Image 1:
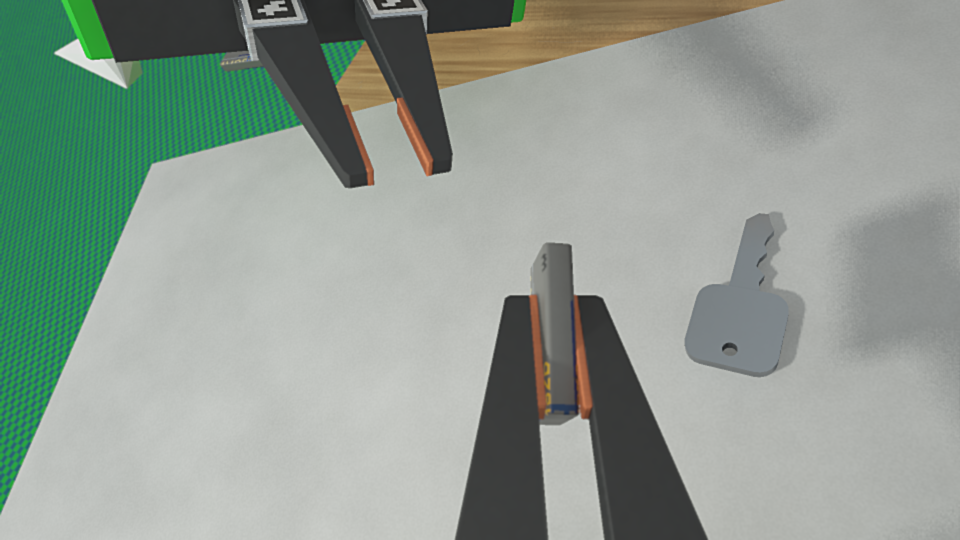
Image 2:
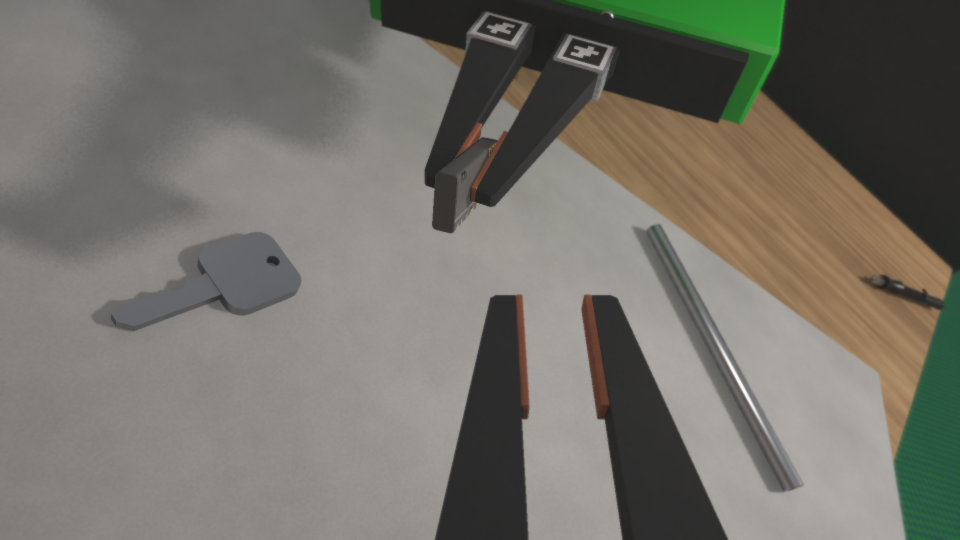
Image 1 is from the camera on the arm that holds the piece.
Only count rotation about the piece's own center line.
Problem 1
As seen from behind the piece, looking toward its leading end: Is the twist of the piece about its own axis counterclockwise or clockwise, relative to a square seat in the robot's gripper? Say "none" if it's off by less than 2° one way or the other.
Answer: clockwise

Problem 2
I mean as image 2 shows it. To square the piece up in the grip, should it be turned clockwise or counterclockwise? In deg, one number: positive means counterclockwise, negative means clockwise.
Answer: -7

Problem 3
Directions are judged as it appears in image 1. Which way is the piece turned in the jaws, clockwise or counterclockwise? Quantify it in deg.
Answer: clockwise, 7°

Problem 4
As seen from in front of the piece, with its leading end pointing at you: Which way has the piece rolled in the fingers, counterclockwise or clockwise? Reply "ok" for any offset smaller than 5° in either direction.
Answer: counterclockwise
